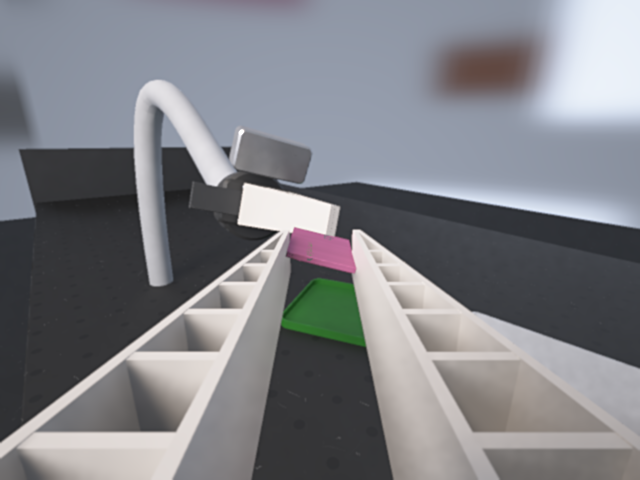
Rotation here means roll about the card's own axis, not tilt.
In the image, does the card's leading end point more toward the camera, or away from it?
away
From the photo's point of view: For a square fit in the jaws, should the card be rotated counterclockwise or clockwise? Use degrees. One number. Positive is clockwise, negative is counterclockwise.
-14
